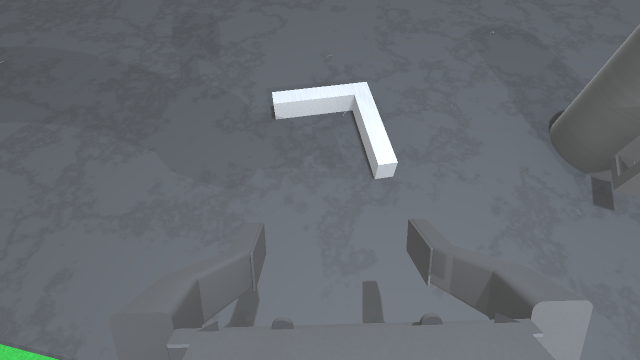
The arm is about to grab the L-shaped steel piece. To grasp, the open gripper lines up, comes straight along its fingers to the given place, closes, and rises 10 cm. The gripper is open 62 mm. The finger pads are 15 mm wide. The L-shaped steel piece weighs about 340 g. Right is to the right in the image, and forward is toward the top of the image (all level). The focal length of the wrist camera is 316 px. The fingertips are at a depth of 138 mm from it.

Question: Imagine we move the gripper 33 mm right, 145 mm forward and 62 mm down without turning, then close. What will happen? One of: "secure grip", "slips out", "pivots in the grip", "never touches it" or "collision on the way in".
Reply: secure grip
